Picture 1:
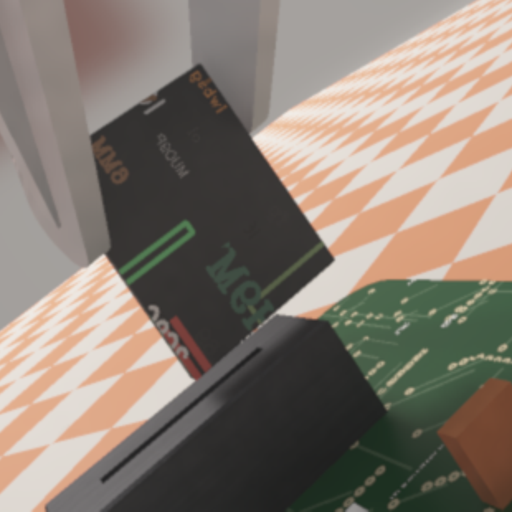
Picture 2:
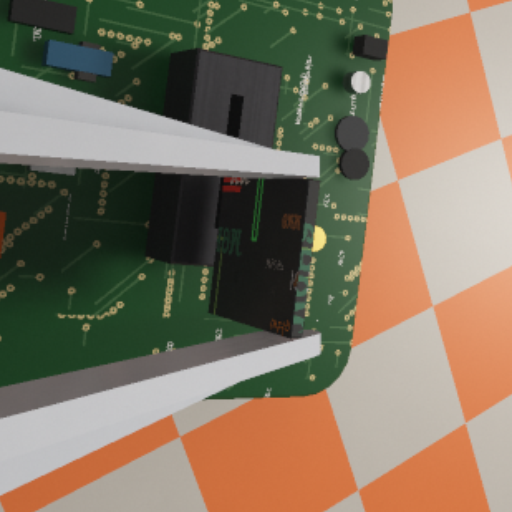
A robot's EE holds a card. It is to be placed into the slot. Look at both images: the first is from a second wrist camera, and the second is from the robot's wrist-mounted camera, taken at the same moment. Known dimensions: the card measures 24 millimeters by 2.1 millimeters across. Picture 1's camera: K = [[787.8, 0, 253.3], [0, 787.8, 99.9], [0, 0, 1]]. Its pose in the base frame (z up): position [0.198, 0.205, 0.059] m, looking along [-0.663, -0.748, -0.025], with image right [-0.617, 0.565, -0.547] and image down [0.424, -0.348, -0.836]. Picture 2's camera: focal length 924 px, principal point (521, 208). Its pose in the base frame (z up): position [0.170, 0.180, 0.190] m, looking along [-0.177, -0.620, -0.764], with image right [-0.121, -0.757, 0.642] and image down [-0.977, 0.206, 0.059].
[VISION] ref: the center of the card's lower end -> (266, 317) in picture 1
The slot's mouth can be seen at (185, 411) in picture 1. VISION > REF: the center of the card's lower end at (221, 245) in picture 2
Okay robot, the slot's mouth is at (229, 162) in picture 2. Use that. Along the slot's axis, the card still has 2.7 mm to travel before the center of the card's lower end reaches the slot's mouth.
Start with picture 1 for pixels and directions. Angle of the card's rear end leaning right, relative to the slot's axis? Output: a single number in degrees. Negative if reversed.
-1
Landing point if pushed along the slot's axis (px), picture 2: (215, 243)
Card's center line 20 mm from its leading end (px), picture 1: (178, 190)
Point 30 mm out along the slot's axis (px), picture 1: (48, 205)
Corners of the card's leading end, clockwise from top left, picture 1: (191, 379), (329, 260), (336, 260), (196, 381)
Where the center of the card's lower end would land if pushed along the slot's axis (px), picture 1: (278, 335)
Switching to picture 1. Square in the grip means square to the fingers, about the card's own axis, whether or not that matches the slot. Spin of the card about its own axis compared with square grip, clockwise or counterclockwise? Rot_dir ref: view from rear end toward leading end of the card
Clockwise
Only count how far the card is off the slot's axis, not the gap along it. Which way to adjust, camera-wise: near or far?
Near.
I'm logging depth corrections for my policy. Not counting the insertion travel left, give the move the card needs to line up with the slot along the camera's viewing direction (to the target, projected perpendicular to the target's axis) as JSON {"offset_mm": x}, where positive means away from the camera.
{"offset_mm": -2.4}
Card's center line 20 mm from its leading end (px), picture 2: (270, 253)
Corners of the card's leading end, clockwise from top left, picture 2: (223, 176), (235, 178), (219, 313), (207, 312)
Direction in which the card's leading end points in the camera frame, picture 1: [0.56, 0.82, 0.04]
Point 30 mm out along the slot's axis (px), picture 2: (306, 165)
